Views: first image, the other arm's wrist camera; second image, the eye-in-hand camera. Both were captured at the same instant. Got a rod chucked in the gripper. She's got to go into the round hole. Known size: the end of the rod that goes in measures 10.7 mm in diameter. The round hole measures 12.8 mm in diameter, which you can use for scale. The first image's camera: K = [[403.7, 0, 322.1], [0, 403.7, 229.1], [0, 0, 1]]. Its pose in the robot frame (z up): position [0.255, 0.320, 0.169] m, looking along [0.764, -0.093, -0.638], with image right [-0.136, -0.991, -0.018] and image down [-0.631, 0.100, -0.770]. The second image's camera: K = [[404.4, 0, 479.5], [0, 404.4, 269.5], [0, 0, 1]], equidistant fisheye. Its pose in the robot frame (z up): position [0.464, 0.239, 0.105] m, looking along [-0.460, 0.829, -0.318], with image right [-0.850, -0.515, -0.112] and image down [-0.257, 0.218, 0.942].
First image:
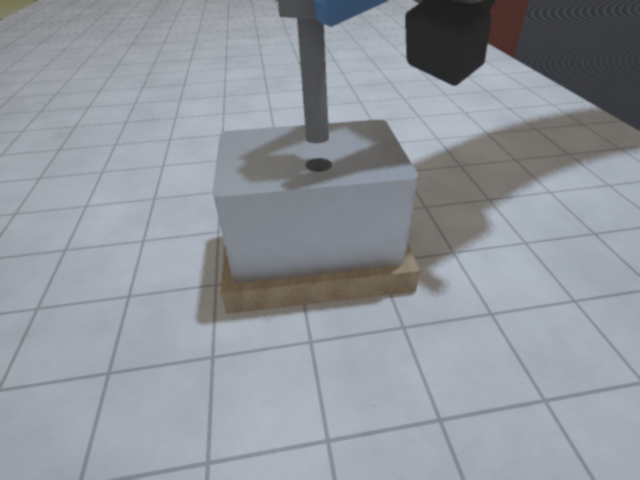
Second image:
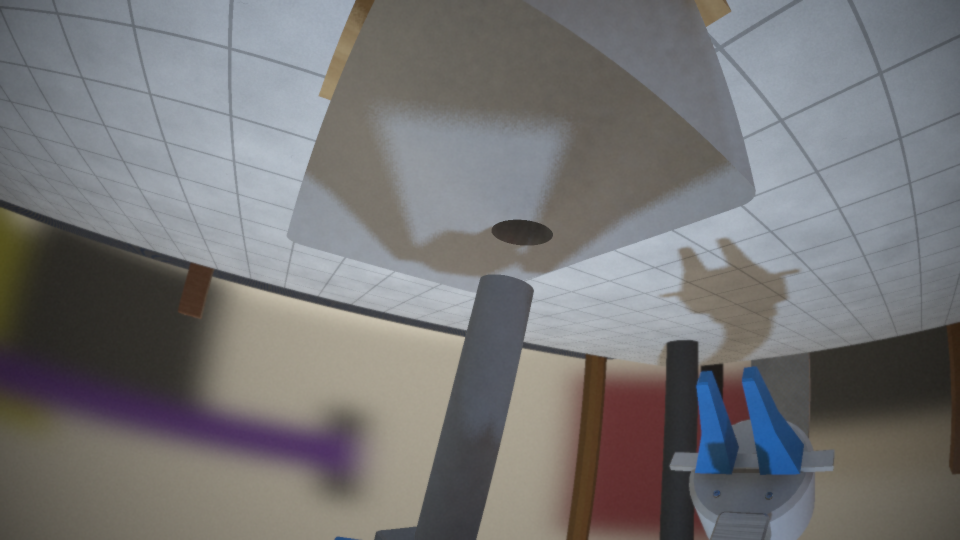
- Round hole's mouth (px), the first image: x=318, y=164
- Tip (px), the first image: x=317, y=139
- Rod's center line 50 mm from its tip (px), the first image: x=310, y=17
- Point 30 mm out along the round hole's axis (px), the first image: x=317, y=103
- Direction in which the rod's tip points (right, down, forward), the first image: [0.05, 0.84, 0.53]
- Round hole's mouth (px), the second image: x=522, y=233
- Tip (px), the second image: x=506, y=285
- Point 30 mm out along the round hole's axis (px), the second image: x=508, y=381
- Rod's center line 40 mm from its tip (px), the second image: x=456, y=494
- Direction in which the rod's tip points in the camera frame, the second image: [0.23, -0.90, 0.36]
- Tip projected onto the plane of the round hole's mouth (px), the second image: x=512, y=229
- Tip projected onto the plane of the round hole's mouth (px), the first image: x=318, y=162
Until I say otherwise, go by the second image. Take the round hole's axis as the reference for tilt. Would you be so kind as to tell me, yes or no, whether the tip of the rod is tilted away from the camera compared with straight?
Yes
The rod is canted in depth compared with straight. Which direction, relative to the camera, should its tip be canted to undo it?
Toward the camera
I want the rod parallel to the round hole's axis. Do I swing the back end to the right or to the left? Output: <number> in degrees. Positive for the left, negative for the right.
-6.8
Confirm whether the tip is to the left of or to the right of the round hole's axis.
Left
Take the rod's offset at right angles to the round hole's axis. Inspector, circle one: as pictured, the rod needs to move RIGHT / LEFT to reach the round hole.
Right
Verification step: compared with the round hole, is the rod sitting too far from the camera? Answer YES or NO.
NO
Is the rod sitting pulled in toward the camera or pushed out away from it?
Pulled in toward the camera, 1.5 mm.
